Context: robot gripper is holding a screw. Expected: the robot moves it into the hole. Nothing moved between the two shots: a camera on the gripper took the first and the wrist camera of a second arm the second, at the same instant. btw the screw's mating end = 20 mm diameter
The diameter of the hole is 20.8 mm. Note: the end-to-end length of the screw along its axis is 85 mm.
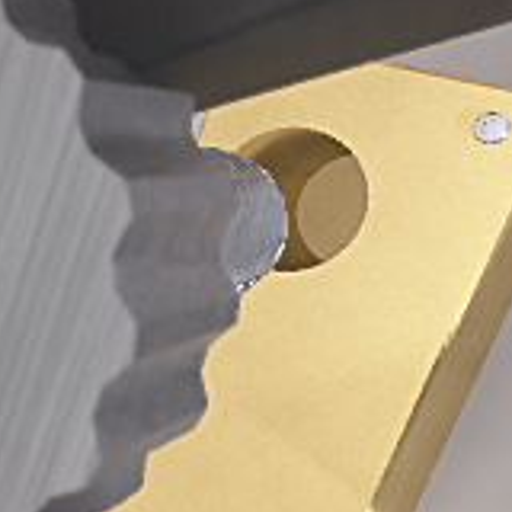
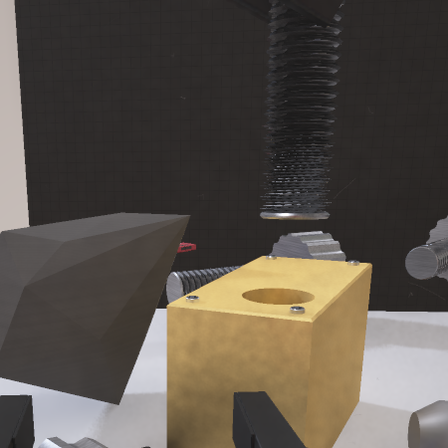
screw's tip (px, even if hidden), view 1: (209, 223)
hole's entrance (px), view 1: (286, 199)
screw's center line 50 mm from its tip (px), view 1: (33, 247)
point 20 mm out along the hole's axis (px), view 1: (243, 192)
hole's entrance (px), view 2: (278, 295)
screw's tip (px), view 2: (294, 218)
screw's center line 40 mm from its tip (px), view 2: (302, 66)
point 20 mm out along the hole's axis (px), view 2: (281, 226)
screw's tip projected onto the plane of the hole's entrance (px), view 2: (289, 293)
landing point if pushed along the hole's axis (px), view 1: (259, 228)
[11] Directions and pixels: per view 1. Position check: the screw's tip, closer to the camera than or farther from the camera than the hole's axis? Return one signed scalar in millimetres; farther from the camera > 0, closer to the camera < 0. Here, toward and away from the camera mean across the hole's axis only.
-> +2.9
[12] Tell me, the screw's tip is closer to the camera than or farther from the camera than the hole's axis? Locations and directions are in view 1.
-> farther
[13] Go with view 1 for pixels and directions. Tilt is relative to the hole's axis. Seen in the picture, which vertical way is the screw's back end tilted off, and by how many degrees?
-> Down, 4°
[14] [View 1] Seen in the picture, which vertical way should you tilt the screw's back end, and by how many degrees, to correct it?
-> Up, 4°
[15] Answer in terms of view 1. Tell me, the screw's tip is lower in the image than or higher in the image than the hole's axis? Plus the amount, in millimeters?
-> lower, 4.6 mm
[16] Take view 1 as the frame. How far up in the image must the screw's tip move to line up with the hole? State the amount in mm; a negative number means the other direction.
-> +4.6
